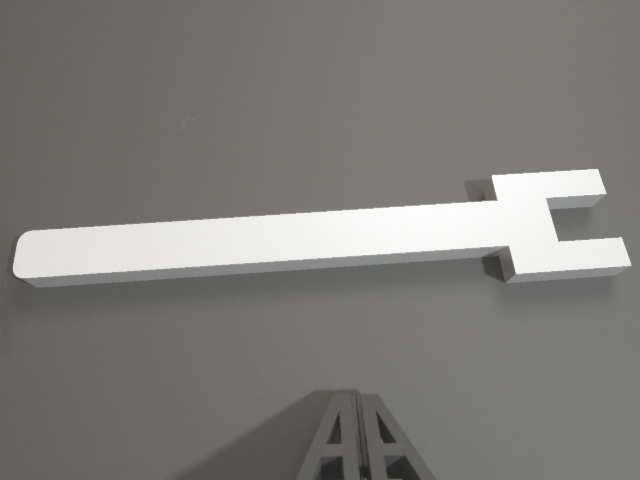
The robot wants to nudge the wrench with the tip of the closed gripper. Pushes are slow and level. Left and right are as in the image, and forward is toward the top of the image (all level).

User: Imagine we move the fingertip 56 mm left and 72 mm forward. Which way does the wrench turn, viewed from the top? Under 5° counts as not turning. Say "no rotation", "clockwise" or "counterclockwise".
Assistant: clockwise

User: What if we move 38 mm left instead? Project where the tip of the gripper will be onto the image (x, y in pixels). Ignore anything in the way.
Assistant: (201, 400)

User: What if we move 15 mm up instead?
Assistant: (360, 393)

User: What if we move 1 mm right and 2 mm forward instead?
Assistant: (358, 389)

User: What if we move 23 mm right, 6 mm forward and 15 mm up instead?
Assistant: (461, 363)
